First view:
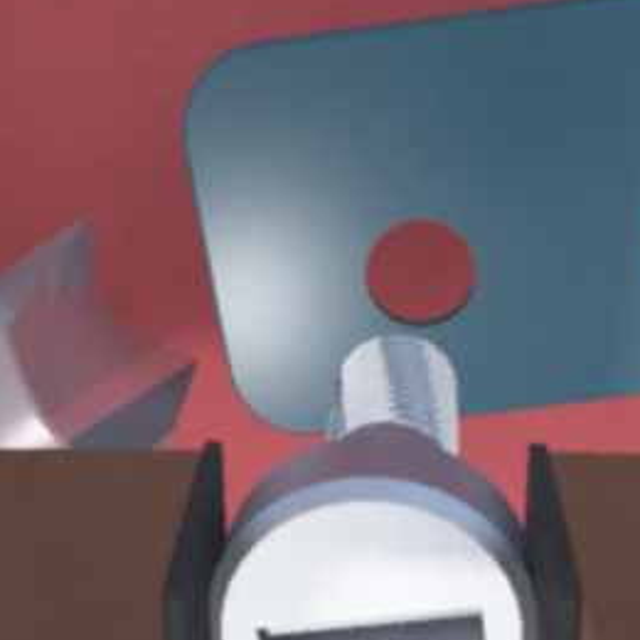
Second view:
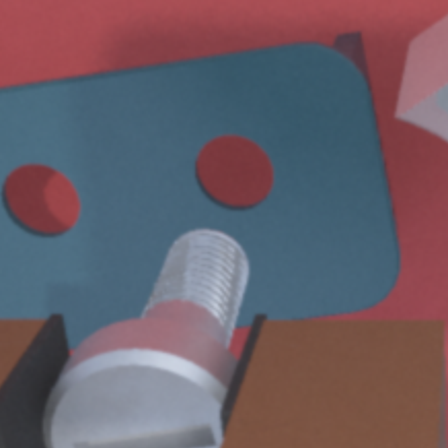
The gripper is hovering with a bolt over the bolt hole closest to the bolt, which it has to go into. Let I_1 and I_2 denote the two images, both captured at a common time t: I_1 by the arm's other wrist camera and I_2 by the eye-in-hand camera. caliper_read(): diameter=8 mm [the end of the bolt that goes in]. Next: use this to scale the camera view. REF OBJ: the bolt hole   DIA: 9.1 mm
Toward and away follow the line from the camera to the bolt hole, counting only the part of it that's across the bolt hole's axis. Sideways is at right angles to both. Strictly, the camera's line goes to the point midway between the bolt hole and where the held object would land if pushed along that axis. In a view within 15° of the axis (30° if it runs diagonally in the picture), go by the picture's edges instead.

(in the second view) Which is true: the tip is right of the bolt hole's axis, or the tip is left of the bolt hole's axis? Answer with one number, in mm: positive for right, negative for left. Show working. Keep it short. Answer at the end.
Tip at (209, 265), bolt hole at (234, 173)
Gap along the axis ≈ 25.3 mm
Pushed straight in, it lands at (252, 175)
Its miss has a component of 17.1 px right
Scale that way ≈ 8.92 px/mm
Offset = 17.1 / 8.92 = 1.9 mm
Answer: 1.9
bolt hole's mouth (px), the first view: (420, 274)
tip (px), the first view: (397, 387)
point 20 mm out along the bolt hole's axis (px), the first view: (426, 362)
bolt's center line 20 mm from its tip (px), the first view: (382, 524)
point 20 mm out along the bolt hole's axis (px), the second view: (198, 241)
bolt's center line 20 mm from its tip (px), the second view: (172, 368)
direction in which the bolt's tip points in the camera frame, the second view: [-0.03, -0.50, 0.86]
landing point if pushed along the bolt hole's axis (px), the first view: (395, 271)
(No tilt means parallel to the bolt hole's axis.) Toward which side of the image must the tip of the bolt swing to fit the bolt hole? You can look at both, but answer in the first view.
Left
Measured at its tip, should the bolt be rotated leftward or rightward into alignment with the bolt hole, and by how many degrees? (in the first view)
Leftward, 2°
